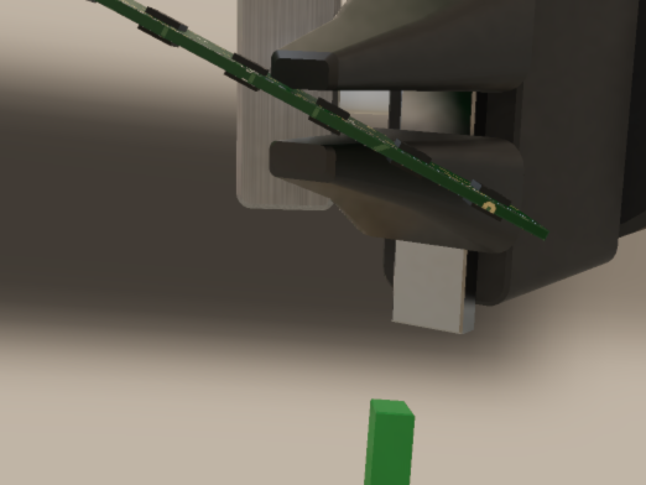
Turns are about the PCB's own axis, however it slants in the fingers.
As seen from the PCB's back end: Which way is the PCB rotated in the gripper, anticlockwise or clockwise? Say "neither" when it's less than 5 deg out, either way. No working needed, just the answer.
anticlockwise
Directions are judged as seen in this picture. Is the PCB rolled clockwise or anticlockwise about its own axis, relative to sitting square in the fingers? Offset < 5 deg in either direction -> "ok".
clockwise
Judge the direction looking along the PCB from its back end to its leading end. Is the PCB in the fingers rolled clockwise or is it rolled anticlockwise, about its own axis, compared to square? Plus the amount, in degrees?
26 deg anticlockwise
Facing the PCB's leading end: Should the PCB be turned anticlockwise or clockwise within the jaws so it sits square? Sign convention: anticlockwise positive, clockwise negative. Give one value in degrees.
26
